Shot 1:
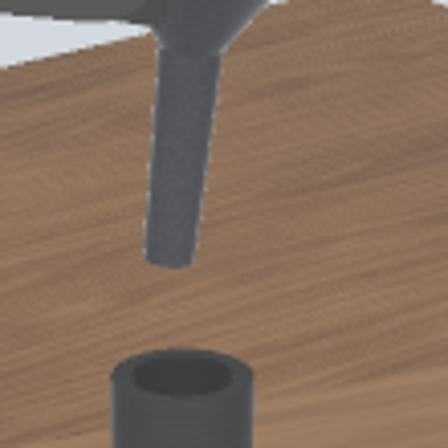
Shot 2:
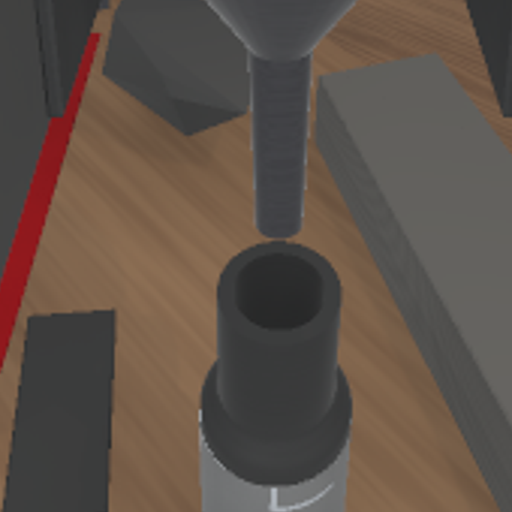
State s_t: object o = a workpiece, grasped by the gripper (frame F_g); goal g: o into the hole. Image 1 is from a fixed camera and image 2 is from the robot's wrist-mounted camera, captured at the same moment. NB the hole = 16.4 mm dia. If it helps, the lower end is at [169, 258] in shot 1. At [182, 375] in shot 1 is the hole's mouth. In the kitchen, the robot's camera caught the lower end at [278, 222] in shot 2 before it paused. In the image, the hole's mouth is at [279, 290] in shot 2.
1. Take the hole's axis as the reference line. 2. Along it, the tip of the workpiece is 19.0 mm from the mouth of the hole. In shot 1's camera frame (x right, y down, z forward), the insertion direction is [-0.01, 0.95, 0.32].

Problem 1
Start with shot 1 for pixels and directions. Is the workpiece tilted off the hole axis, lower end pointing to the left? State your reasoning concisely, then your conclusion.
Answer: Lower end at [169, 258]
30 mm back along its center line: [188, 73]
If it were straight, that would be at [168, 71]
The difference has a component of 19.6 px to the right
At about 6.66 px/mm, that's 19.6 / 6.66 = 2.9 mm
Its rear end leans asin(2.9 / 30) = 6° that way, so its lower end points to the left
So: Yes

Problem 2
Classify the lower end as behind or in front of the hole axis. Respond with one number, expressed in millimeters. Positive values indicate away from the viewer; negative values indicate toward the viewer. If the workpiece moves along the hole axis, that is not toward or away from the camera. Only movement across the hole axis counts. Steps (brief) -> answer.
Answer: Shot 1: lower end at [169, 258], hole at [182, 375]
Shot 2: lower end at [278, 222], hole at [279, 290]
Let g be the gap along the axis, d the offset away from shot 1's camera, and s the offset to the right in shot 1
s ≈ -2.1 mm
In shot 1 it looks 17.9 mm out along the axis: 0.92 g + 0.39 d = 17.9
In shot 2 it looks -0.4 mm across the axis (right is positive): -0.95 d - 0.3 s = -0.4
Solving: g = 19.0 mm, d = 1.1 mm
So: 1.1

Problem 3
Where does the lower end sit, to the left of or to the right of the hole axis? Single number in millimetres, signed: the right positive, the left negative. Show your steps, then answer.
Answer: Lower end at [169, 258], hole at [182, 375]
Gap along the axis ≈ 19.0 mm
Pushed straight in, it lands at [169, 373]
Its miss has a component of 13.3 px to the left
Scale that way ≈ 6.48 px/mm
Offset = 13.3 / 6.48 = 2.1 mm
So: -2.1
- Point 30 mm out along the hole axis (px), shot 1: [182, 192]
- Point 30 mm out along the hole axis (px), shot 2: [283, 162]
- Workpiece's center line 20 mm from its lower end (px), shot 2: [279, 121]
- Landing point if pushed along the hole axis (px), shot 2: [276, 301]

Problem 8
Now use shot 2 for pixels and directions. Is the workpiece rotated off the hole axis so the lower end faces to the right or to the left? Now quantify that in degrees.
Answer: Right, 1°

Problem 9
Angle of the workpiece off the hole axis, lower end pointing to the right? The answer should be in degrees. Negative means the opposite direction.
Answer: 1
